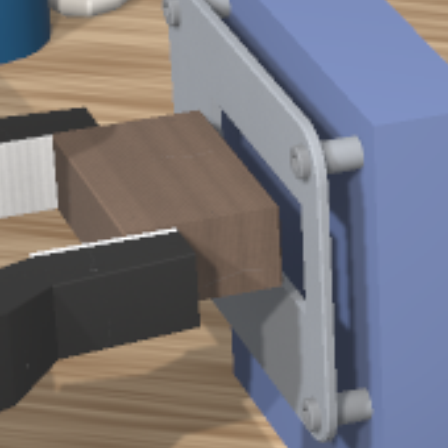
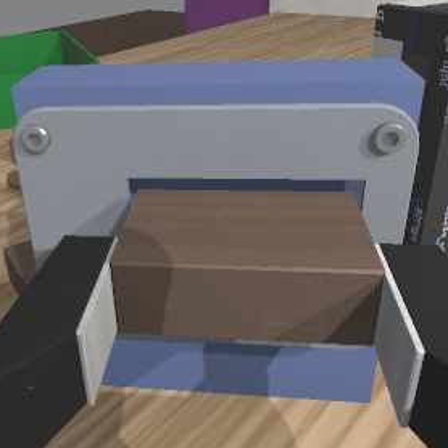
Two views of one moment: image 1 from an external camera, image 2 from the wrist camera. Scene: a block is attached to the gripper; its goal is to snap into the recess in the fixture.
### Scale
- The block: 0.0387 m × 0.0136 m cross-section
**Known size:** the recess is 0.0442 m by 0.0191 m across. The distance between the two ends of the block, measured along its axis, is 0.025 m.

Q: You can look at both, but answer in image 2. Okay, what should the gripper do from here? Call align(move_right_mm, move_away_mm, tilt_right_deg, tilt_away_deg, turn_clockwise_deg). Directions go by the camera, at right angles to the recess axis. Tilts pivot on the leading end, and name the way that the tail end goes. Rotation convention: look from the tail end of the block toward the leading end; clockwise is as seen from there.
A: align(0.0, 1.7, 0, 0, 0)
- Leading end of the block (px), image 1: [241, 195]
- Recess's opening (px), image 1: [257, 202]
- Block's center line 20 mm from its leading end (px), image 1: [119, 217]
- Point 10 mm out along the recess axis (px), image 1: [196, 213]
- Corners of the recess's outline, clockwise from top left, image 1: [210, 94], [301, 204], [306, 315], [216, 201]
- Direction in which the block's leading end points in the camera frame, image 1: [0.91, -0.21, 0.36]
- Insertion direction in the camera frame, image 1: [0.91, -0.21, 0.36]
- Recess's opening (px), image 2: [241, 223]
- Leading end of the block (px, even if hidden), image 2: [241, 221]
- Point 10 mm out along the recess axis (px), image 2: [241, 251]
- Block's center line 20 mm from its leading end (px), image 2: [241, 285]
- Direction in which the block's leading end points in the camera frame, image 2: [0.13, -0.45, 0.88]
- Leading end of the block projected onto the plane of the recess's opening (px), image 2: [241, 215]
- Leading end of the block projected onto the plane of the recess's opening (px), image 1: [256, 193]

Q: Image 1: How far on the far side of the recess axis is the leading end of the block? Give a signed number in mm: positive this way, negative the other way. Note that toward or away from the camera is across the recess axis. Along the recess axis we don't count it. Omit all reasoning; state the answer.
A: -1

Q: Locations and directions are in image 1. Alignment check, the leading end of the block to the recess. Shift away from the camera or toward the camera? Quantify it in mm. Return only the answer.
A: Away, 1 mm
